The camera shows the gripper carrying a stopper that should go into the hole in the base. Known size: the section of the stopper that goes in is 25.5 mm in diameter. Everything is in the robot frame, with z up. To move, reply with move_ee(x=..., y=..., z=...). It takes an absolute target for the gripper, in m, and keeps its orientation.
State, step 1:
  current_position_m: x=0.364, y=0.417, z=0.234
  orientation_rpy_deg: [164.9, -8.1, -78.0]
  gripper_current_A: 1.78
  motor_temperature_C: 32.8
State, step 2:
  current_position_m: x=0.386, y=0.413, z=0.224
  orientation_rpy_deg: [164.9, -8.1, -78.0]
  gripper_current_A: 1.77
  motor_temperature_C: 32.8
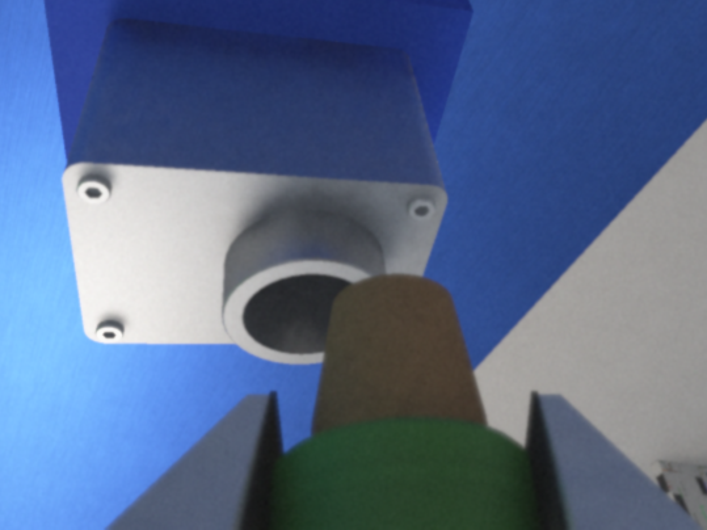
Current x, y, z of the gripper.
x=0.386, y=0.413, z=0.224
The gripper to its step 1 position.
move_ee(x=0.364, y=0.417, z=0.234)
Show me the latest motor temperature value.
32.8 C
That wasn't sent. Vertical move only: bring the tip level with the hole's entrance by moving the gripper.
move_ee(x=0.386, y=0.413, z=0.205)
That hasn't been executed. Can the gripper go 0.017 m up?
move_ee(x=0.386, y=0.413, z=0.241)
